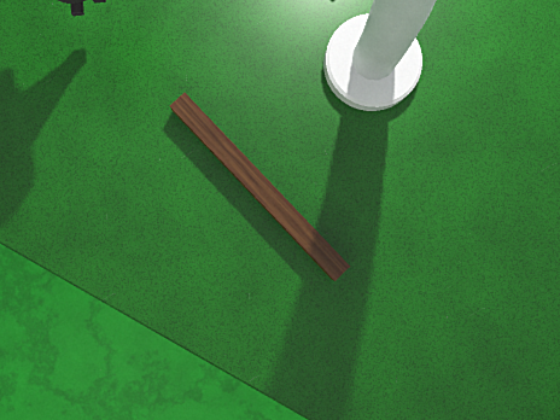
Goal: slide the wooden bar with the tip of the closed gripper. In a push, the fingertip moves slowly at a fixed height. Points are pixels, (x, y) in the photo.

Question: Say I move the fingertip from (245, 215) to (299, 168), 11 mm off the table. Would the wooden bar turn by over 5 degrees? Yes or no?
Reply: Yes
